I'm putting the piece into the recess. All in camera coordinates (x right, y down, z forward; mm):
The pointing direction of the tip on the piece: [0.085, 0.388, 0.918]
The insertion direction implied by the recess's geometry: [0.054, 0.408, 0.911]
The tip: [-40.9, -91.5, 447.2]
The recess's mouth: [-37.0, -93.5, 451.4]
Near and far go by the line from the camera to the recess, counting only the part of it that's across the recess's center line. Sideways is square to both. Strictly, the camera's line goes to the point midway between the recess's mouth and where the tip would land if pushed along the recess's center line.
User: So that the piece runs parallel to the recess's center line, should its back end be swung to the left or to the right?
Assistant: right

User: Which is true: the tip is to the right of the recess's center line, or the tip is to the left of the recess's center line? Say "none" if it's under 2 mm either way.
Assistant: left

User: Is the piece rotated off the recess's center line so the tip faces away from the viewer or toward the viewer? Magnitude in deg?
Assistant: away, 0.8 deg

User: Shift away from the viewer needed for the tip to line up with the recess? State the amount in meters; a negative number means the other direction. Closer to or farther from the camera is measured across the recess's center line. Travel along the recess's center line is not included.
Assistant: 0.0026
